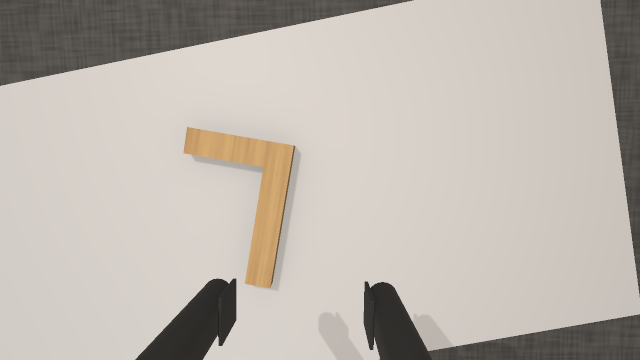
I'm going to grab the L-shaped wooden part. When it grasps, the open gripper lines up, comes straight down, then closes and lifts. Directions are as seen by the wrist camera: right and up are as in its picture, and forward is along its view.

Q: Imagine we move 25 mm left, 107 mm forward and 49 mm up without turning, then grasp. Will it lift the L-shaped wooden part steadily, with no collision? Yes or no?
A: Yes

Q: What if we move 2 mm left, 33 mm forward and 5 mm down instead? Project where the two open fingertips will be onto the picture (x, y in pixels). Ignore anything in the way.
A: [248, 285] and [351, 287]

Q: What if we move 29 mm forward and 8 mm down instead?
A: [250, 295] and [356, 297]

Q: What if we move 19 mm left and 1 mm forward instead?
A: [192, 298] and [319, 301]
